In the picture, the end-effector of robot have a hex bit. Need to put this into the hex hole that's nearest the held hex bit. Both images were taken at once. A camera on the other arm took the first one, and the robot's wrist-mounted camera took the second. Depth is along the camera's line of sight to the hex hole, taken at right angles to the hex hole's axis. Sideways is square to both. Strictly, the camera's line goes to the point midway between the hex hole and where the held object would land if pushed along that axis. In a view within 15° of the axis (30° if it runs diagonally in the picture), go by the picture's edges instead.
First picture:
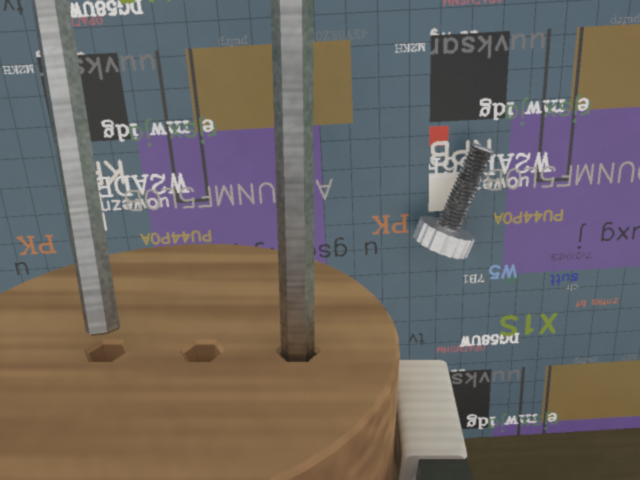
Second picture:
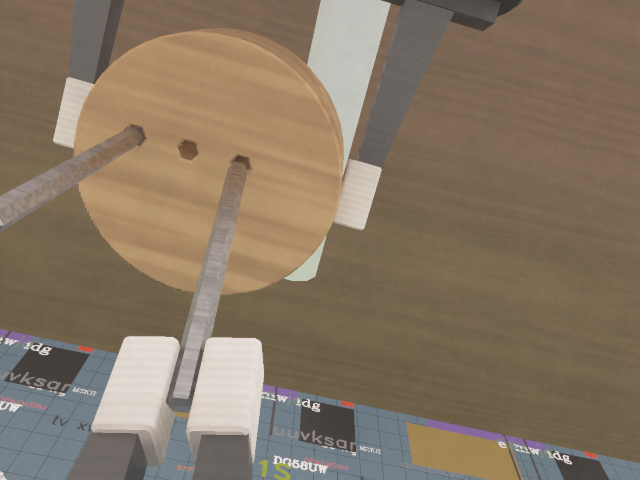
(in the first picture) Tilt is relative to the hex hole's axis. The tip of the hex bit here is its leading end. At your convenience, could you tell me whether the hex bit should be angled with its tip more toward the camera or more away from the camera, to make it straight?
Away
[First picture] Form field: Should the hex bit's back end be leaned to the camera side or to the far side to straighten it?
The back end should be leaned 17° to the camera side.
